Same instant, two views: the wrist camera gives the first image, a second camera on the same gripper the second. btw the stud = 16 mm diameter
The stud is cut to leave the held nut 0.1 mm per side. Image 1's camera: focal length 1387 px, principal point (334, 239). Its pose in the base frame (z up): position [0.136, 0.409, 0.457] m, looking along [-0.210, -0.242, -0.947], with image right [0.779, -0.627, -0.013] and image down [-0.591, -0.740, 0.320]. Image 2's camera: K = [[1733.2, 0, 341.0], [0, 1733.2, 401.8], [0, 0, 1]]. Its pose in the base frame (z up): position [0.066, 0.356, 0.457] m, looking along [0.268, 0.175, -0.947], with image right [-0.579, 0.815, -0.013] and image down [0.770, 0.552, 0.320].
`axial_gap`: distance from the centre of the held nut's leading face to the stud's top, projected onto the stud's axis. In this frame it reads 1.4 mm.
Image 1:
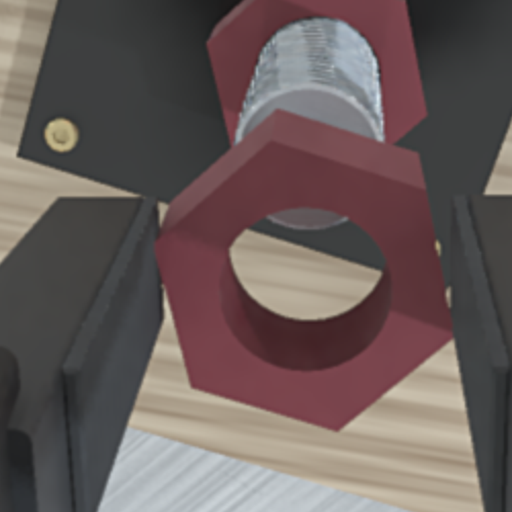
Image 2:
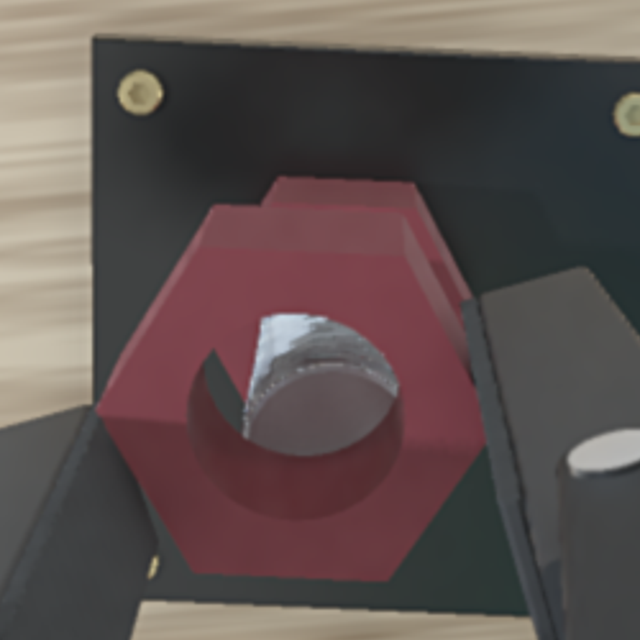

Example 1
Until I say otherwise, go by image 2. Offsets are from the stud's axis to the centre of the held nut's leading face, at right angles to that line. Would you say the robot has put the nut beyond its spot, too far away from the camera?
No
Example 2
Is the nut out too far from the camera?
No
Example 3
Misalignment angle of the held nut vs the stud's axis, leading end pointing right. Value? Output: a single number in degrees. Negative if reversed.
0
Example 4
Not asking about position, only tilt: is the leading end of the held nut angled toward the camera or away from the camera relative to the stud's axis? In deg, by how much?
toward, 1°
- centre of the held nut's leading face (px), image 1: (308, 245)
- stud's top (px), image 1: (308, 159)
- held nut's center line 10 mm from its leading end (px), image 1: (306, 278)
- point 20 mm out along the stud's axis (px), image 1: (301, 219)
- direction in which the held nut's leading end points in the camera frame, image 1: [0.00, -0.31, 0.95]
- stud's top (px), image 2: (332, 453)
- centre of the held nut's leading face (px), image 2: (303, 362)
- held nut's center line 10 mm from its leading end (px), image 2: (297, 403)
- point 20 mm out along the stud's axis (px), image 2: (328, 549)
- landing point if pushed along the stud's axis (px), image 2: (303, 357)
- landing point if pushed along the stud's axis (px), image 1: (309, 241)
